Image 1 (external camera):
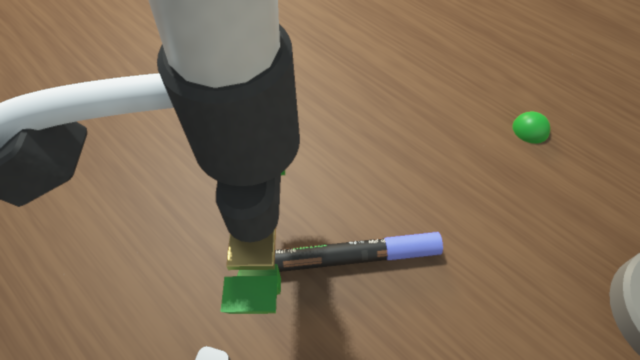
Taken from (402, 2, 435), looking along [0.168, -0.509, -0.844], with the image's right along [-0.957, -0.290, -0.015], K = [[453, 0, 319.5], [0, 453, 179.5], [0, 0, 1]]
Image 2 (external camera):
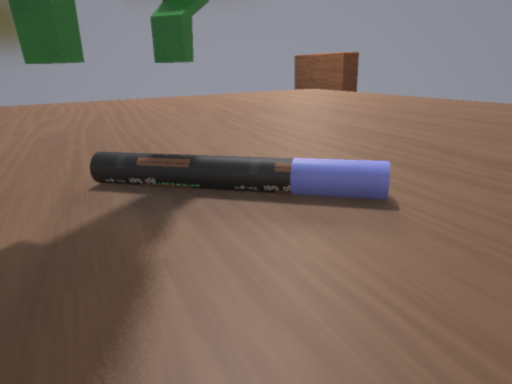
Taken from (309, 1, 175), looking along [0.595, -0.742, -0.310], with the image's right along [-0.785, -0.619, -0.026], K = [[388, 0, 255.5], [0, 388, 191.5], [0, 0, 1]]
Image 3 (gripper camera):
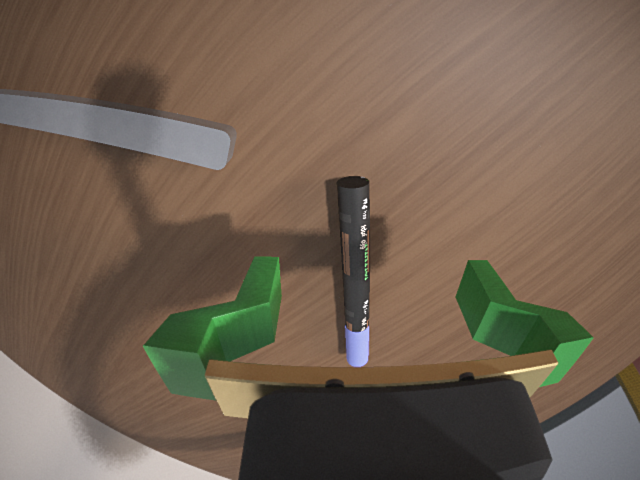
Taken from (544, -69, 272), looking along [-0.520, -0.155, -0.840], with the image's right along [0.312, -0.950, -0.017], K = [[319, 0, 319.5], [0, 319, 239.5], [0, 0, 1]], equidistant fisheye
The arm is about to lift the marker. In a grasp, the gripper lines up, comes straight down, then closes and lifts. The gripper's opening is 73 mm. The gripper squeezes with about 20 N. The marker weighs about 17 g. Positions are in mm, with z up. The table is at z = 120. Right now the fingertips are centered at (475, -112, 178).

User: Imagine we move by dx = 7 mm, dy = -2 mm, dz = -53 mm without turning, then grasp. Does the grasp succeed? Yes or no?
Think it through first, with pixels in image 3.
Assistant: Open fingertips: (299, 201) and (436, 206)
Their height above the table: 5 mm
Way in: clear.
The fingers overlap it by 11 mm from their tips.
Width at the pads: 15 mm
Once gripped, the pads press on it head-on.
Weight: about 17 g
Center of mass: (356, 290), 57 mm horizontally from the middle of where it's gripped
The pads can hold that.
Answer: Yes

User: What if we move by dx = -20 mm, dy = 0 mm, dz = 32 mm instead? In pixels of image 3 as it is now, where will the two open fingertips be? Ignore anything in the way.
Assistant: (257, 375) and (456, 373)

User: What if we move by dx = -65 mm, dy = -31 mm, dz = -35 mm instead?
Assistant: (310, 330) and (426, 329)
